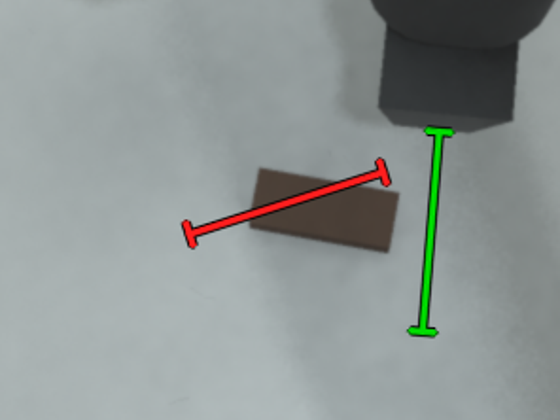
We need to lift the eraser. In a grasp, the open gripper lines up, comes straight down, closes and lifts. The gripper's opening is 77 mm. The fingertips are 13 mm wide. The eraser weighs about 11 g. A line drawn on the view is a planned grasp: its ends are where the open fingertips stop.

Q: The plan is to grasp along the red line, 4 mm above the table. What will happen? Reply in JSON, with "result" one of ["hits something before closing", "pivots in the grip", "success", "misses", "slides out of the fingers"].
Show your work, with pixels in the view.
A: Open fingertips: [189, 234] and [383, 172]
Way in: clear.
The fingers overlap it by 8 mm from their tips.
Width at the pads: 41 mm
Once gripped, the pads press on it about 10° from head-on.
Weight: about 11 g
Center of mass: [324, 210], 10 mm horizontally from the middle of where it's gripped
The pads can hold that.
Answer: {"result": "success"}
